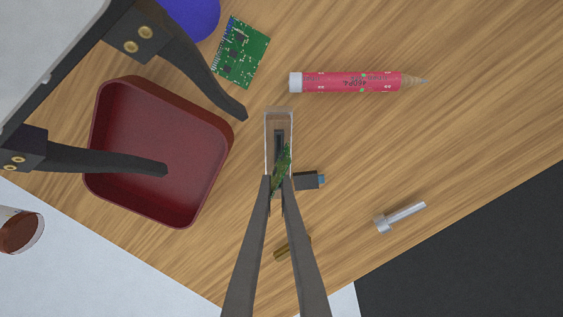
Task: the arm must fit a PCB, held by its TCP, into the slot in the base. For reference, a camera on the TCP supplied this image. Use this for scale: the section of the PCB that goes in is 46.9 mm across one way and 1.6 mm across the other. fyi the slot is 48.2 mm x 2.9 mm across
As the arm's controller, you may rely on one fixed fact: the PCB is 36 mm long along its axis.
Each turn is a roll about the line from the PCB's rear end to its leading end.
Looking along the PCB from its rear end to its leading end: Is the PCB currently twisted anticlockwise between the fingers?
no
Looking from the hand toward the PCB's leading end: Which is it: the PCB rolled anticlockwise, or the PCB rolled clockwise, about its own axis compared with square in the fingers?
clockwise
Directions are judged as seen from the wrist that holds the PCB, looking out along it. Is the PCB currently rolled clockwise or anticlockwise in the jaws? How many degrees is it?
24 degrees clockwise
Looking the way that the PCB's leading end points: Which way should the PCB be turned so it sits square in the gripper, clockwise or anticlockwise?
anticlockwise
